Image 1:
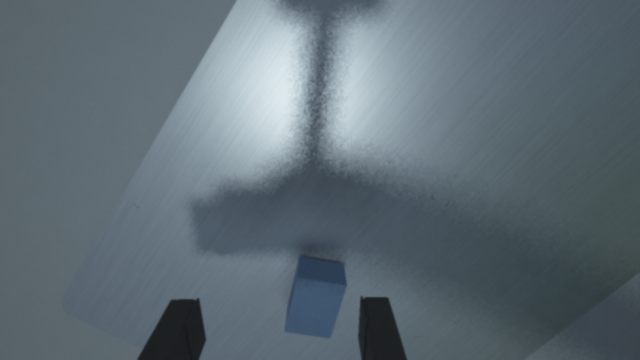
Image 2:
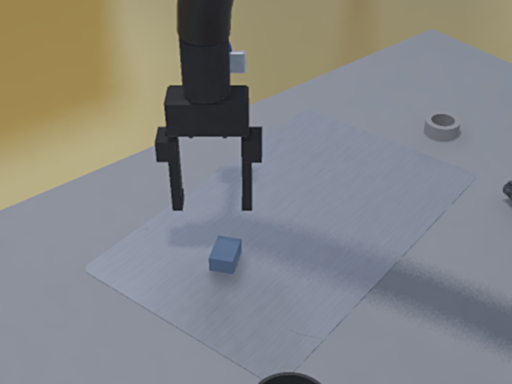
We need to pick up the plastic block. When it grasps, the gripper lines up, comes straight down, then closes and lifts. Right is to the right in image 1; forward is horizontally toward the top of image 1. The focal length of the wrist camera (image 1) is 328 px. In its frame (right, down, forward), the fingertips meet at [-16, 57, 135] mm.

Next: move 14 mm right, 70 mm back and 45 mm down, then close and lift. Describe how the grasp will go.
The fingers miss it, and close on air.
